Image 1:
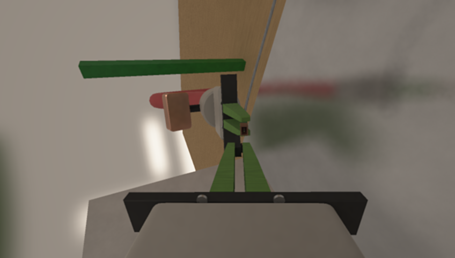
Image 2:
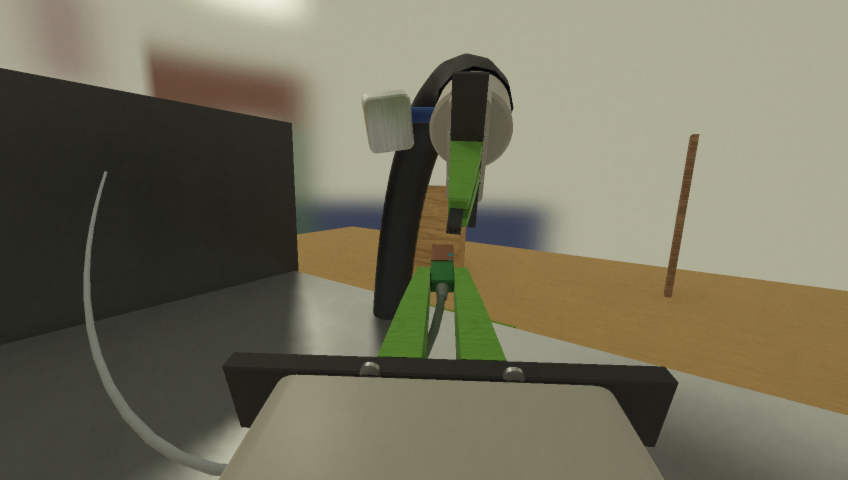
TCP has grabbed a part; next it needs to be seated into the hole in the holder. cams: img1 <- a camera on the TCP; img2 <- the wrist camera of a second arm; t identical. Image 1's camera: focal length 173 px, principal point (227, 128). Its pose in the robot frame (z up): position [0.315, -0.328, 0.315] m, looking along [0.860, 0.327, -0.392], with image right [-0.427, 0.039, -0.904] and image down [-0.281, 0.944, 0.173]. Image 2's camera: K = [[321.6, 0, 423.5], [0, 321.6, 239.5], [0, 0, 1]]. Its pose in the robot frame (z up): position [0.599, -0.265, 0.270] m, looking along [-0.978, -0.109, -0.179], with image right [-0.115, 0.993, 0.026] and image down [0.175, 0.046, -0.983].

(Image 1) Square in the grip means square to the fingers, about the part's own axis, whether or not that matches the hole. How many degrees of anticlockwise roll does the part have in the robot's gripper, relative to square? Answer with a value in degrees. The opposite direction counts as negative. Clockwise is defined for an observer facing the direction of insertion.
3

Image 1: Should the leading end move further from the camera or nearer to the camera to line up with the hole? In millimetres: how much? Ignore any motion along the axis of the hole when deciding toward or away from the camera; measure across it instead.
Nearer, 5.1 mm

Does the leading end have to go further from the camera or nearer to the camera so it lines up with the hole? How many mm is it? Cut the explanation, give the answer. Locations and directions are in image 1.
Nearer, 5.1 mm

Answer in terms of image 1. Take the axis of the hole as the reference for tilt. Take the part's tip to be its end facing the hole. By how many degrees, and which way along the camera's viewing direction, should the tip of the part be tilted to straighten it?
6° away from the camera

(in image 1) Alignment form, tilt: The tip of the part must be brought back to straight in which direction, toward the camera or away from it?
The tip must be brought back 6° away from the camera.
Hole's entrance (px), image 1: (244, 130)
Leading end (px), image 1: (237, 138)
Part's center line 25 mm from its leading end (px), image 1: (238, 152)
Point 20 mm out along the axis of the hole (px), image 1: (244, 137)
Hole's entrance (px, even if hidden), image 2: (442, 250)
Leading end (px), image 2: (453, 230)
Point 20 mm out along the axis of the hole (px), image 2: (442, 225)
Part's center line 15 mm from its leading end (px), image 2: (456, 213)
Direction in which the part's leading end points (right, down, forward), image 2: [-0.16, 0.62, -0.77]
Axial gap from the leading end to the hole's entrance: 7.5 mm
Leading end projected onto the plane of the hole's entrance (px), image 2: (453, 240)
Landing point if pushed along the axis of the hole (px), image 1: (237, 136)
